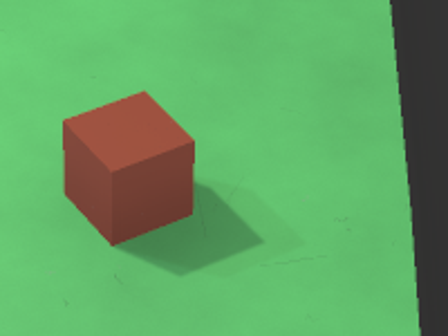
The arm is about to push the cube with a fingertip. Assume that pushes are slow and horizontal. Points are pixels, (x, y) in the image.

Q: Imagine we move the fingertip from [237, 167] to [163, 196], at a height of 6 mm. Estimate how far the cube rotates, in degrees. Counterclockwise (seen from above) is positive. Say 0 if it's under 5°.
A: -15
